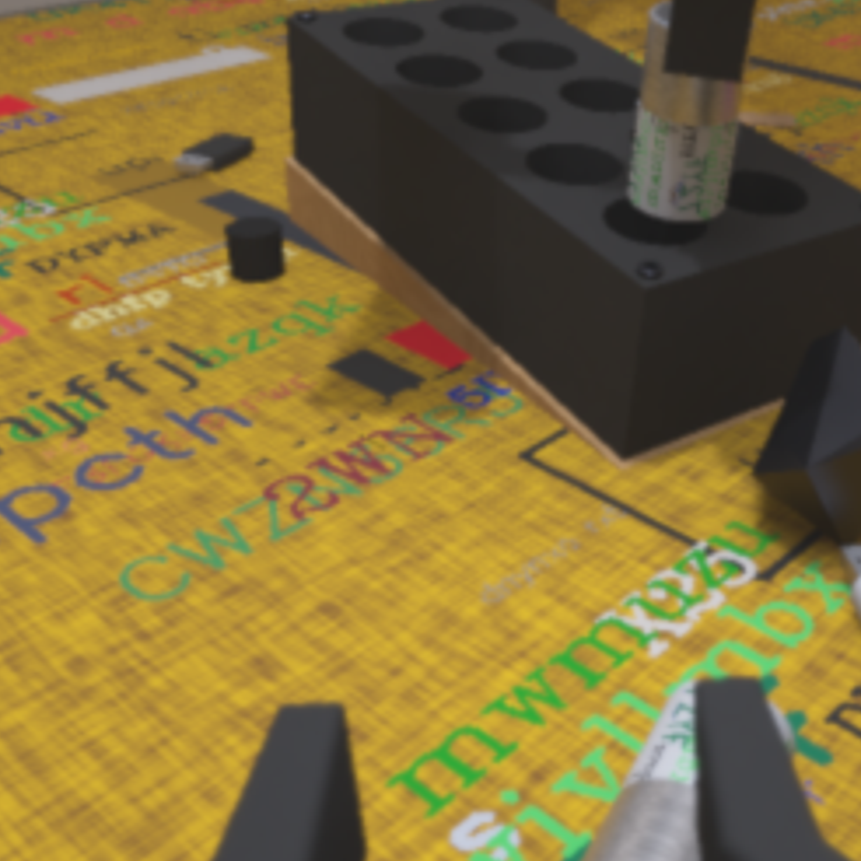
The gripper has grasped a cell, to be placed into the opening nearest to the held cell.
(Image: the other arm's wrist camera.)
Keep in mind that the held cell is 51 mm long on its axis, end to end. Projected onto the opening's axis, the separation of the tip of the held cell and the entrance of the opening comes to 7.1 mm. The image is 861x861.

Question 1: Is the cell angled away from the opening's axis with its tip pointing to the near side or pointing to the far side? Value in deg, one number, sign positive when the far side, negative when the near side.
0
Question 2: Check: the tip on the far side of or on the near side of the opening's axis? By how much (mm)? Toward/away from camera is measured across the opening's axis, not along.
0 mm
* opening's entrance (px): (655, 220)
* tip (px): (676, 199)
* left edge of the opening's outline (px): (602, 213)
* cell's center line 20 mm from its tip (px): (686, 129)
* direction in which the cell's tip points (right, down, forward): [-0.10, 0.82, 0.57]
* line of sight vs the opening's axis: 63 degrees
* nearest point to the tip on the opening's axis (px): (658, 196)
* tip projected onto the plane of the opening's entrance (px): (672, 222)
